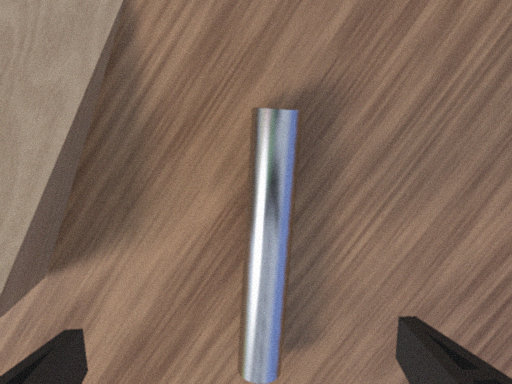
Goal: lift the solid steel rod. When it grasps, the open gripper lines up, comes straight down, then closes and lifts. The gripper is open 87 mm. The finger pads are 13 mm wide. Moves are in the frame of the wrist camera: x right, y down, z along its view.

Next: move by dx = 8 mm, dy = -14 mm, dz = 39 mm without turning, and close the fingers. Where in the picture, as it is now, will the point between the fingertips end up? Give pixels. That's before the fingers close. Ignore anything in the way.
(268, 266)

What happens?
The fingers miss it, and close on air.
